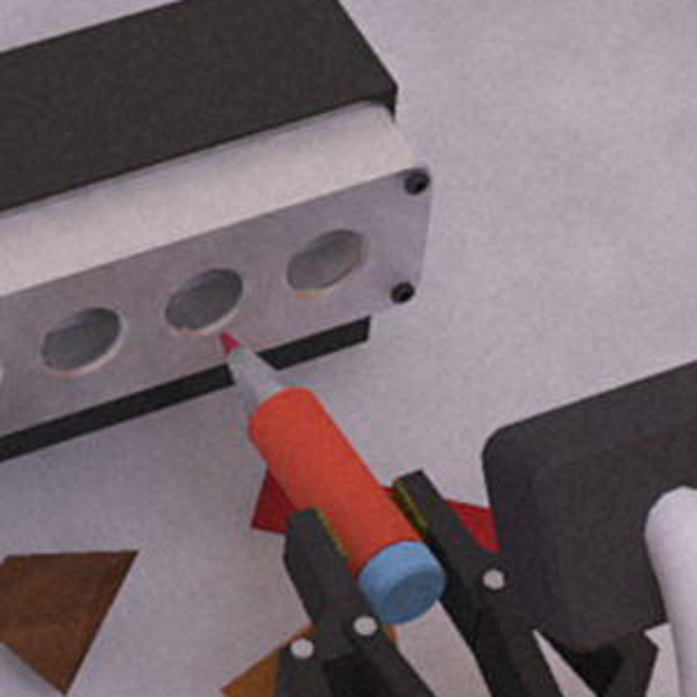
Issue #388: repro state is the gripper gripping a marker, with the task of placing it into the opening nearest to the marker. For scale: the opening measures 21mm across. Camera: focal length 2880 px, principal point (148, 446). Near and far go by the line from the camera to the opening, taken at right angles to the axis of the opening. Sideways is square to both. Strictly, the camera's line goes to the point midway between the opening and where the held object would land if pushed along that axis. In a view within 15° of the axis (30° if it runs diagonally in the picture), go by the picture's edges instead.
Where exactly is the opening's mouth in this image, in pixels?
(206, 303)

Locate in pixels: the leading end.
(222, 334)

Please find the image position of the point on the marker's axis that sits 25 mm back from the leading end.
(270, 402)

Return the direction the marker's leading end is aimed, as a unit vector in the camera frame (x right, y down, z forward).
[-0.43, -0.65, 0.62]

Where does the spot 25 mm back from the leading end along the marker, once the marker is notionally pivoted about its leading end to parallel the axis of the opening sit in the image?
(267, 409)

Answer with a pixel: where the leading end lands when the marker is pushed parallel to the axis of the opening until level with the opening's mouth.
(206, 307)

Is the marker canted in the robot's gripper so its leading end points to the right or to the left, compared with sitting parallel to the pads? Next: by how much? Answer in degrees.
2 deg left

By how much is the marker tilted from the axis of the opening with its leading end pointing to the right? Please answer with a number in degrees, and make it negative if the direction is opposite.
-4

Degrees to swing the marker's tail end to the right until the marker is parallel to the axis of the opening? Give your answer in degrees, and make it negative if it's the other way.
-4

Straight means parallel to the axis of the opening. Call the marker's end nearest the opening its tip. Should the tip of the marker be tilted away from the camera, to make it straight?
No

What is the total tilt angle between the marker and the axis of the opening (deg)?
5
